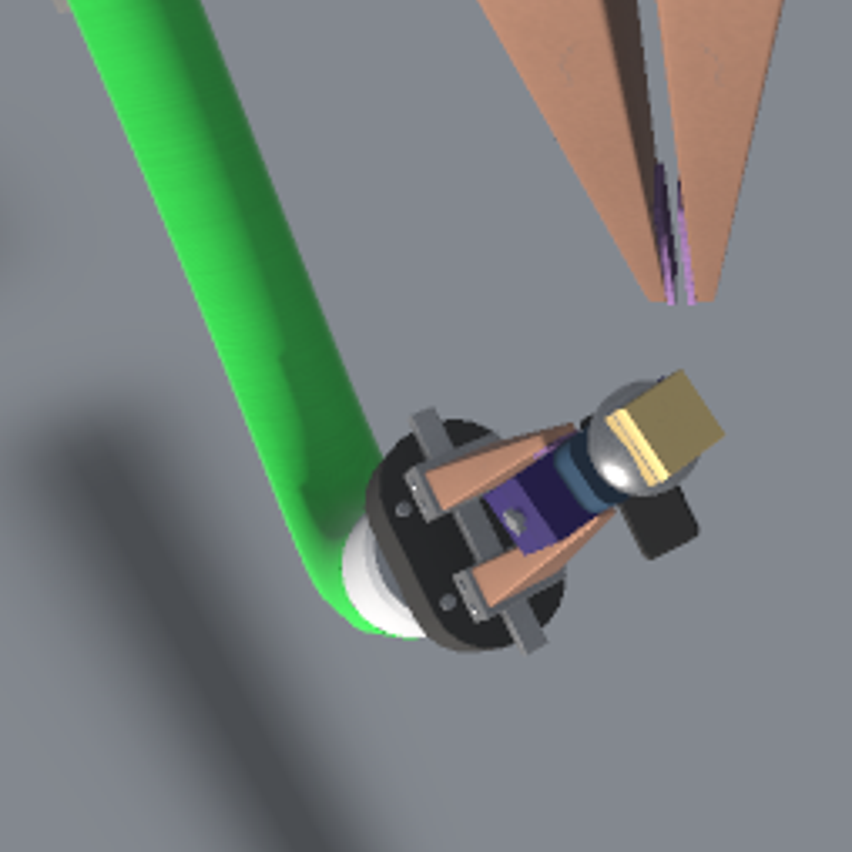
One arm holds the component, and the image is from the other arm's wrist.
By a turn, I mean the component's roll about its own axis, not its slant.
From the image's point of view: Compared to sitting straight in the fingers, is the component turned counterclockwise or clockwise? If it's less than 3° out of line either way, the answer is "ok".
counterclockwise
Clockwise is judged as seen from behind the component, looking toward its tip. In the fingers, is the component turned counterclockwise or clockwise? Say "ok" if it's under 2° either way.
clockwise
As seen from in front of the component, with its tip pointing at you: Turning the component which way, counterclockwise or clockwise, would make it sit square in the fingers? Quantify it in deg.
9° clockwise
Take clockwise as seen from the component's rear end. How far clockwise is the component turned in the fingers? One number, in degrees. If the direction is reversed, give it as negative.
9
